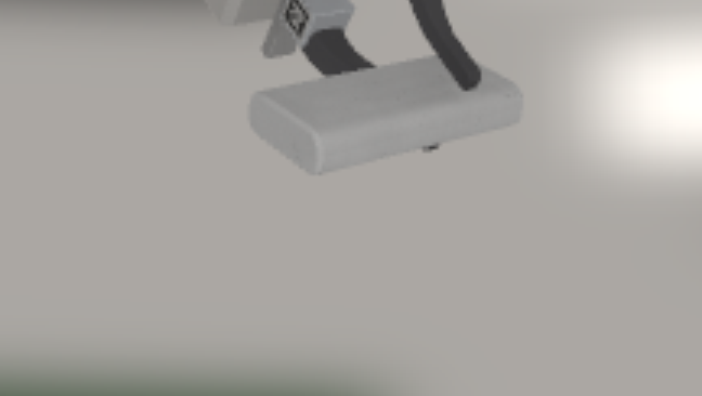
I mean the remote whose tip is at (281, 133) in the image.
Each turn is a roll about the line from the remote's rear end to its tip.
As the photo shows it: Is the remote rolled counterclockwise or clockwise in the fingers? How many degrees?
counterclockwise, 27°
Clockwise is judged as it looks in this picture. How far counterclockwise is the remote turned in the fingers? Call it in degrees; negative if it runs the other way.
27
